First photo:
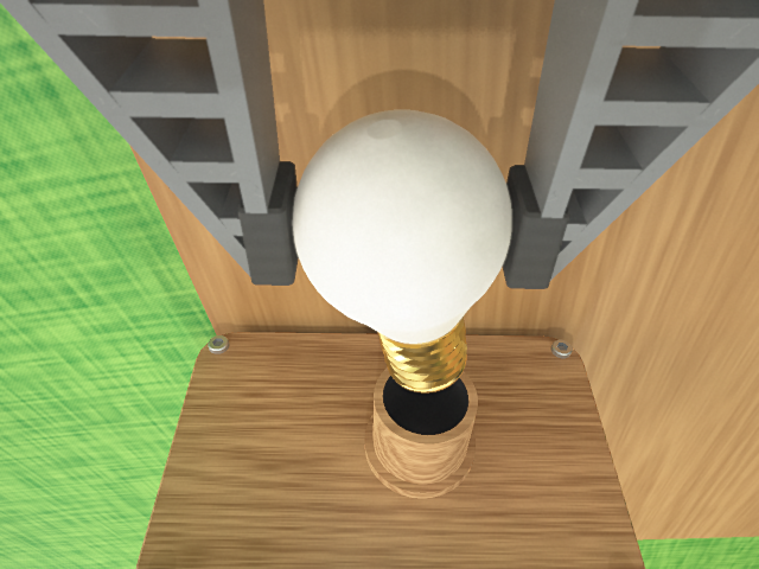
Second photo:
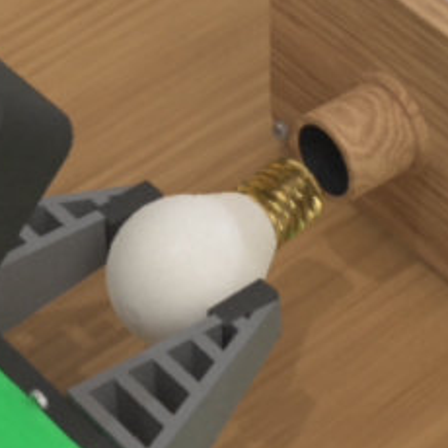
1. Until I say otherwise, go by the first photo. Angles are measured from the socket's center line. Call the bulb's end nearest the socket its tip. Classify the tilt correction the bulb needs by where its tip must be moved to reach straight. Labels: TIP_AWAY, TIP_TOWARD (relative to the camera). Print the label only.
TIP_TOWARD
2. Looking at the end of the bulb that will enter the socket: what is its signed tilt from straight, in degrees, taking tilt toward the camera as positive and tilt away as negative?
-3°
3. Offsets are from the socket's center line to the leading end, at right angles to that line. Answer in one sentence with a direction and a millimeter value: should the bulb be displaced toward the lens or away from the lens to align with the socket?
It should be displaced 3.7 mm toward the lens.
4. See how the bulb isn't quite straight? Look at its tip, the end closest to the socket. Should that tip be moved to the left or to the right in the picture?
Left
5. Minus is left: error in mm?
-0.7 mm
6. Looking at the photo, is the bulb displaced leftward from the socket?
Yes
